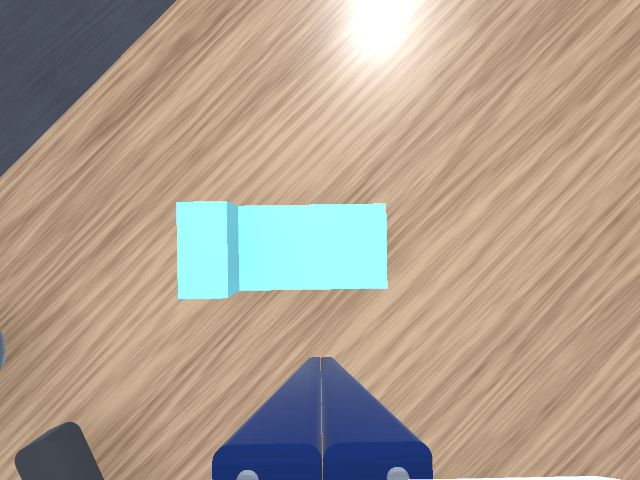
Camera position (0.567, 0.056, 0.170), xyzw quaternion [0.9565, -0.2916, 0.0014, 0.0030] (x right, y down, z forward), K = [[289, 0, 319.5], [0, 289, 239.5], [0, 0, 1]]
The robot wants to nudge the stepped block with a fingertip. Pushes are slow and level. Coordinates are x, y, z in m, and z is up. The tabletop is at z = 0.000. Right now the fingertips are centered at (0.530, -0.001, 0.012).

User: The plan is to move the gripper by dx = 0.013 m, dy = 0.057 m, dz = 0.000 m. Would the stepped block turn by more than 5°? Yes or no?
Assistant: No
